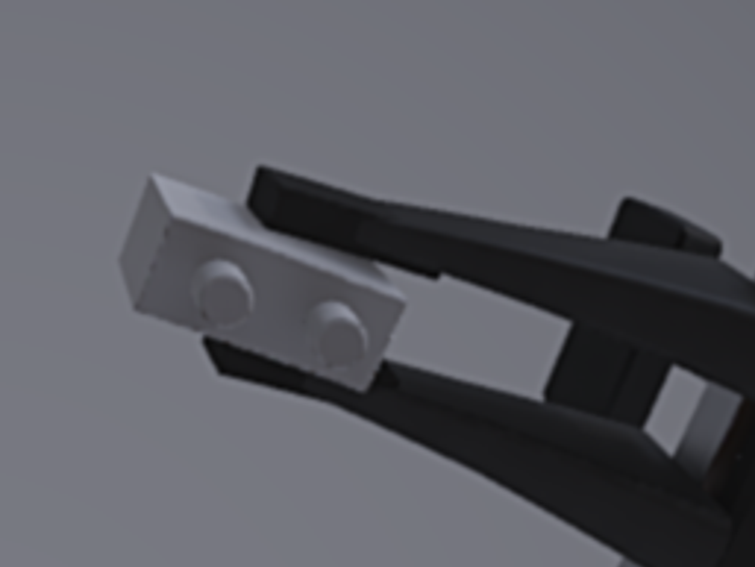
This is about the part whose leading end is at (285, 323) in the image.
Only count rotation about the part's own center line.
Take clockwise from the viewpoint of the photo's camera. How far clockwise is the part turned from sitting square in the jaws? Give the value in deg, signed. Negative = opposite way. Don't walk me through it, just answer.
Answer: +4

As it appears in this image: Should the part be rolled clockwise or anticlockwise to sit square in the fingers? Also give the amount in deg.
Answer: anticlockwise, 4°

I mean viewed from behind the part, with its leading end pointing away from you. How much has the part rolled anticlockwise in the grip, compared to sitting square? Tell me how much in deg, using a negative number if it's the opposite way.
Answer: +4
